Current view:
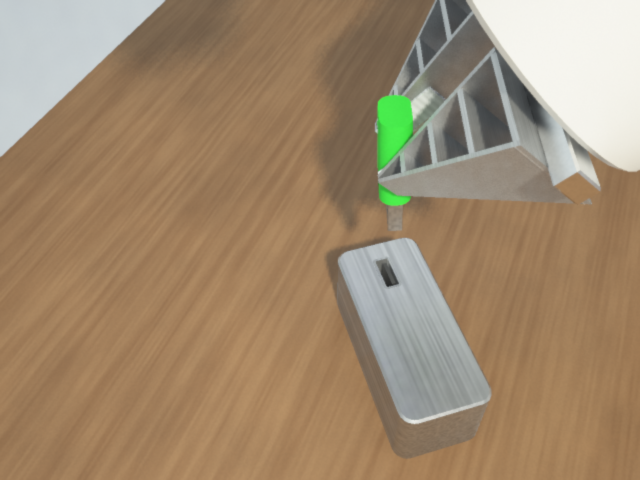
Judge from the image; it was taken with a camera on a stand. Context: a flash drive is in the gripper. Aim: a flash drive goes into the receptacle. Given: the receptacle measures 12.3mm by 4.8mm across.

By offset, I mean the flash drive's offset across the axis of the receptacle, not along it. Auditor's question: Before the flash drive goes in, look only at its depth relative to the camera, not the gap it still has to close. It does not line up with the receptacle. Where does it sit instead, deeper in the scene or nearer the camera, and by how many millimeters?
Nearer the camera, 6.6 mm
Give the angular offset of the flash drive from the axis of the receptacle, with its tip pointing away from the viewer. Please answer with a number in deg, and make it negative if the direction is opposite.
-4.7
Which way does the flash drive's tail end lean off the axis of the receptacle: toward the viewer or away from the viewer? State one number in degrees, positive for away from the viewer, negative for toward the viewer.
4.7
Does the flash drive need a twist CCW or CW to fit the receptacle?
It needs a 17.5° twist CCW.
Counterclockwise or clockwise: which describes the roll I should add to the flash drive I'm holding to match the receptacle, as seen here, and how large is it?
Counterclockwise, 17.5°.
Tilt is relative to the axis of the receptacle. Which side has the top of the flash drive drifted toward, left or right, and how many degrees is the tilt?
Left, 3.9°
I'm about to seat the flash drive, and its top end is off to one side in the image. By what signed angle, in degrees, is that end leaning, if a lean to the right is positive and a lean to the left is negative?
-3.9°
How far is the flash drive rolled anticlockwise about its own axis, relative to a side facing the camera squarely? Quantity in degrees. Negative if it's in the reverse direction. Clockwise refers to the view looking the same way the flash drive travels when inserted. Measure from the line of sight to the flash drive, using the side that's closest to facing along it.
3.9
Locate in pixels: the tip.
[393, 218]
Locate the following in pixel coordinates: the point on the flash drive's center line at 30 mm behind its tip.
[394, 140]
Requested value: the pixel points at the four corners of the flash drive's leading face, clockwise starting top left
[385, 205], [399, 204], [402, 231], [387, 231]
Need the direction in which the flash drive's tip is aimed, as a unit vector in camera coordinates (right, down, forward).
[0.07, 0.70, 0.71]
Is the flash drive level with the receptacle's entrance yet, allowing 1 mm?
No
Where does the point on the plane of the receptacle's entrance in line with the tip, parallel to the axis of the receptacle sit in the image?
[386, 287]
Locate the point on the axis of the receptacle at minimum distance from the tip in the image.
[394, 202]
